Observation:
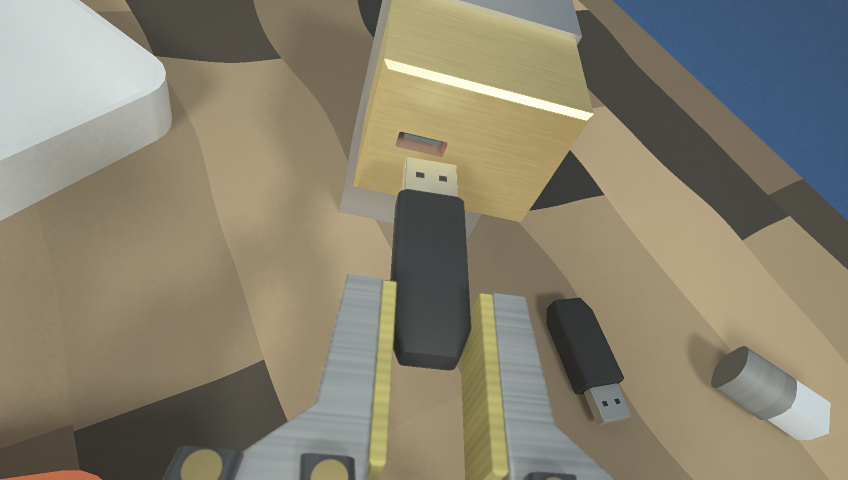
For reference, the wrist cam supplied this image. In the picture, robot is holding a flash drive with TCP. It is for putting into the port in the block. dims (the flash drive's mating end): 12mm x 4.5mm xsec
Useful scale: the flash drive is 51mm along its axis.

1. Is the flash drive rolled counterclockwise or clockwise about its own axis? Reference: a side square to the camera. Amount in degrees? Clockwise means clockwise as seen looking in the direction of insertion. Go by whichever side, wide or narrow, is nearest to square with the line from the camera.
clockwise, 11.9°
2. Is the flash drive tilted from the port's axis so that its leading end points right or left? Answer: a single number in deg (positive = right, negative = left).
-1.6
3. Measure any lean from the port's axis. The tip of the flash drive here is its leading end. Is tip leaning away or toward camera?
away
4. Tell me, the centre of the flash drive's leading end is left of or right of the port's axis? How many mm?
right, 2.3 mm
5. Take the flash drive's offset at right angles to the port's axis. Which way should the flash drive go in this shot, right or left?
It should go left.
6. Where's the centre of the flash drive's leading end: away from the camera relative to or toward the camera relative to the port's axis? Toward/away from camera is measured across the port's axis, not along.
toward
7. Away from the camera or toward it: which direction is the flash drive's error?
Toward the camera.
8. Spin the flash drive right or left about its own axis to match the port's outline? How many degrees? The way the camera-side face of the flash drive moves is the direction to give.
right, 3.9°
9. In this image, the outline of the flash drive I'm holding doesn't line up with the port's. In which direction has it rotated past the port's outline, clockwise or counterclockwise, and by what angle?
Counterclockwise, 3.9°.
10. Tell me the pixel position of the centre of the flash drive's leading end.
(429, 167)
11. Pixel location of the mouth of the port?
(421, 144)
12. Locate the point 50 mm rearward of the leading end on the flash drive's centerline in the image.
(428, 358)
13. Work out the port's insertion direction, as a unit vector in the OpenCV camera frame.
[0.04, -0.79, 0.61]
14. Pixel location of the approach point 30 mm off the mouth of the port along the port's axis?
(415, 237)
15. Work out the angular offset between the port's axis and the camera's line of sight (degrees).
41.9°
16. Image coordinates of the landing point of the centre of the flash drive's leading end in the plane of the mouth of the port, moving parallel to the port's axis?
(431, 135)
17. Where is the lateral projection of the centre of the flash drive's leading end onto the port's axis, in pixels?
(419, 176)
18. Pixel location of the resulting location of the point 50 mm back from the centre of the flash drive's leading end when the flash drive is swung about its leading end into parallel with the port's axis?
(420, 365)
